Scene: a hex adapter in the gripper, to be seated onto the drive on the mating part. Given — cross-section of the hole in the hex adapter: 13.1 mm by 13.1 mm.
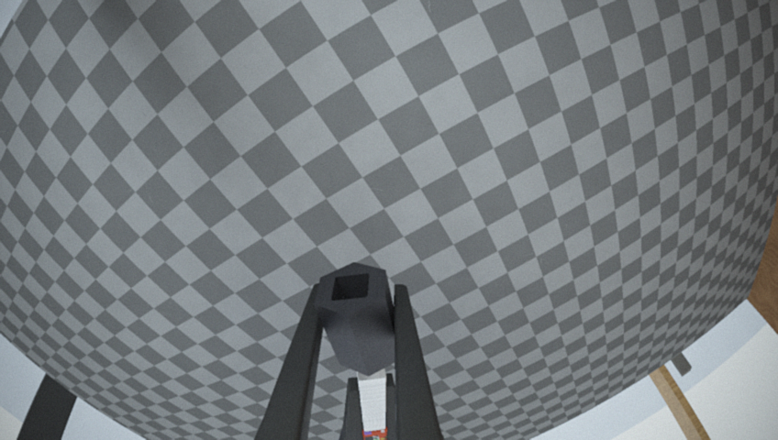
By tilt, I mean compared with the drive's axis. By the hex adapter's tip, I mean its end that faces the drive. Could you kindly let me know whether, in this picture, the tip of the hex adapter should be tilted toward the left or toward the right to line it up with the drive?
The tip should be tilted toward the left.
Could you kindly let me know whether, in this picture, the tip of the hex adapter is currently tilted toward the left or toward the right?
The tip is tilted toward the right.
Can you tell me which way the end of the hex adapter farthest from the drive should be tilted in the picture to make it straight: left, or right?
Right
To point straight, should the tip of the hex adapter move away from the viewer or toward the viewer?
away
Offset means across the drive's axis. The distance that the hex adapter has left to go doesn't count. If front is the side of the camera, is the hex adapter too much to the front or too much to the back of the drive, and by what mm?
Too much to the front, 2.0 mm.
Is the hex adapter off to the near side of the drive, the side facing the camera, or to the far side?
near
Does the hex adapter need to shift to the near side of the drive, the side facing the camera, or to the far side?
far
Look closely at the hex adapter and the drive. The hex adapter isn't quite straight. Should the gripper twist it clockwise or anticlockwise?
anticlockwise
